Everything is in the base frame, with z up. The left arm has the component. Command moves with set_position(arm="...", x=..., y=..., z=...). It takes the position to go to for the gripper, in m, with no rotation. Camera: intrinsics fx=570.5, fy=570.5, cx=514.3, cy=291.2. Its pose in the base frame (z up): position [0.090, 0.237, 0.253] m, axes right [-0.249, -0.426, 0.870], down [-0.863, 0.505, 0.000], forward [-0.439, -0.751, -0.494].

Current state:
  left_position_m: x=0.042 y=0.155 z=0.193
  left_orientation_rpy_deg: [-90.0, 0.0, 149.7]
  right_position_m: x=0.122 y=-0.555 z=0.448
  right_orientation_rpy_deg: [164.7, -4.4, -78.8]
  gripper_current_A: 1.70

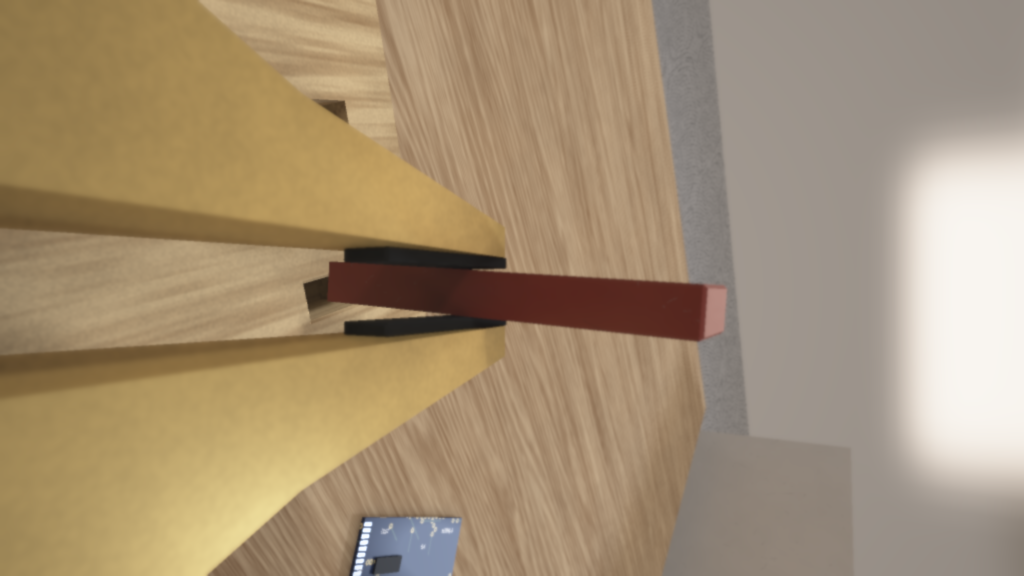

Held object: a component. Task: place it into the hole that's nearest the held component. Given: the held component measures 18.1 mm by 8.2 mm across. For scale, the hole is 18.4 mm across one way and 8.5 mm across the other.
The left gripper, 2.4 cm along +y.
set_position(arm="left", x=0.042, y=0.179, z=0.193)

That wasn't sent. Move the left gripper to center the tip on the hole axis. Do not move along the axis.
set_position(arm="left", x=0.037, y=0.152, z=0.193)
